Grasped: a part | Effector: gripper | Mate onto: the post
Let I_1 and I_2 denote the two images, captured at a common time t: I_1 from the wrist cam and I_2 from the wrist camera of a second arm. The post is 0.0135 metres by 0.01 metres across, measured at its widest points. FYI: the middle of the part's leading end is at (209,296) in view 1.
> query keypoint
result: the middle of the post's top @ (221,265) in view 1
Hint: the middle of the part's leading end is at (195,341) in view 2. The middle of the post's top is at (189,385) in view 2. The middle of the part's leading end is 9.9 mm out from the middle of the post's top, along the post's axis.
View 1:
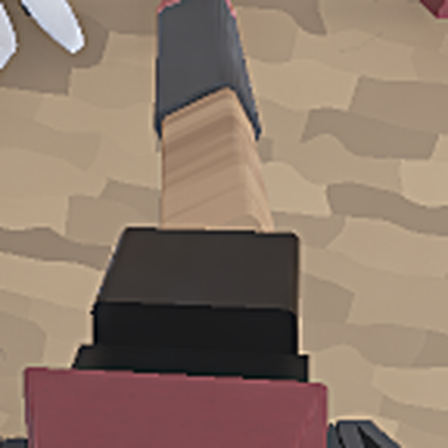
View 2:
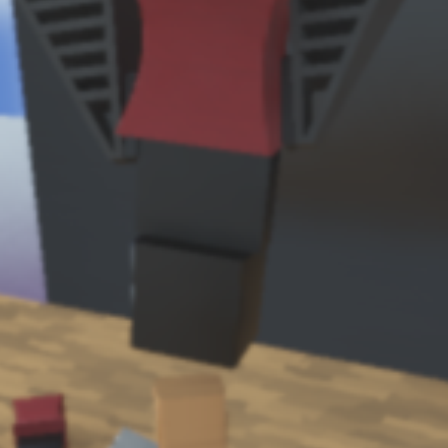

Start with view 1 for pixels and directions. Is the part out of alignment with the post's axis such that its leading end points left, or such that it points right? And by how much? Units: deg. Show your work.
Leading end at (209,296)
30 mm back along its center line: (184,425)
If it were straight, that would be at (219,426)
The difference has a component of 34.7 px left
At about 10.39 px/mm, that's 34.7 / 10.39 = 3.3 mm
Its rear end leans asin(3.3 / 30) = 6° that way, so its leading end points right
Final answer: Right, 6°
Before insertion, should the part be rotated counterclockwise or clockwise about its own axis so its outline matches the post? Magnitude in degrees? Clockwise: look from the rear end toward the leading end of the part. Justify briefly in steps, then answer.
Across its leading end, its midline runs from (122,292) to (299,300)
Matched to the post, that would run from (131,327) to (290,264)
So it's rolled about 26° clockwise
Final answer: Counterclockwise, 26°
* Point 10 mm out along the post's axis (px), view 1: (224,298)
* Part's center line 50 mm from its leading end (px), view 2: (215,70)
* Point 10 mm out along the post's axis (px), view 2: (186,339)
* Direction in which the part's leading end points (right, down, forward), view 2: [-0.06, 0.89, 0.45]
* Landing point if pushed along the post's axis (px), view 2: (197,387)
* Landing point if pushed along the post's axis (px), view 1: (207,263)
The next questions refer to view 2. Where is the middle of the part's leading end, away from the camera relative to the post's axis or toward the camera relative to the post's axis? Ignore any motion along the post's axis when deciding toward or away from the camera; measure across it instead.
Toward
